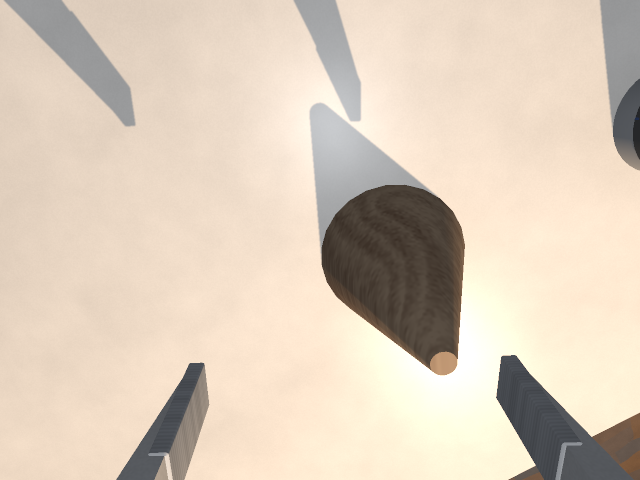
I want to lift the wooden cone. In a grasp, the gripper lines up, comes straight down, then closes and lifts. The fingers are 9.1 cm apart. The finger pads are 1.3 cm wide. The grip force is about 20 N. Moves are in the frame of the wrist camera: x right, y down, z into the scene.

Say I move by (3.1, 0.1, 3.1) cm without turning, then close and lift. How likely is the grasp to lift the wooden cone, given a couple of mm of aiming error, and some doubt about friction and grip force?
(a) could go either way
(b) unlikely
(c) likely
a
